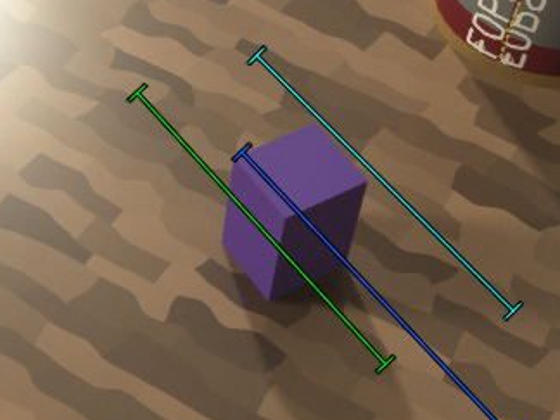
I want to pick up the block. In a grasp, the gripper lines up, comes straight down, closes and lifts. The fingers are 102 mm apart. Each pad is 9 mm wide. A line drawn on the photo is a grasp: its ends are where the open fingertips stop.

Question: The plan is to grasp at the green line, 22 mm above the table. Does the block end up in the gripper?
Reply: Yes.
